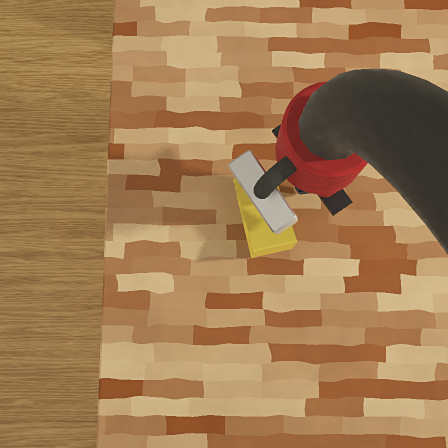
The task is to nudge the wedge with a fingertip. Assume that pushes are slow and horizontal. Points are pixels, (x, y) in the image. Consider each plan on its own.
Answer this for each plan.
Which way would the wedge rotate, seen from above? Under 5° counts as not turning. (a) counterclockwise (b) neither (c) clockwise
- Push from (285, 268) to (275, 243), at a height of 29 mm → b
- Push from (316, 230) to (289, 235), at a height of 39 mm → c
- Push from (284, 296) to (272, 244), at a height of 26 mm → b
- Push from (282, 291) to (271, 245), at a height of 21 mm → b
